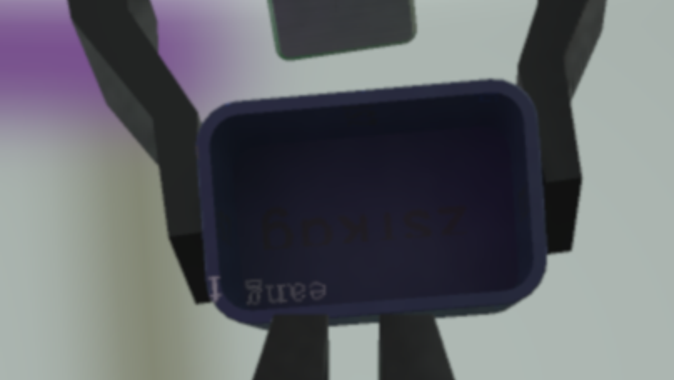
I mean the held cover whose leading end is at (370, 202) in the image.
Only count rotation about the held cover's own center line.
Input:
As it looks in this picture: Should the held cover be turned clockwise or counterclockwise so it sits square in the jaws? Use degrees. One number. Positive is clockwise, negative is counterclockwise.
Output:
-4
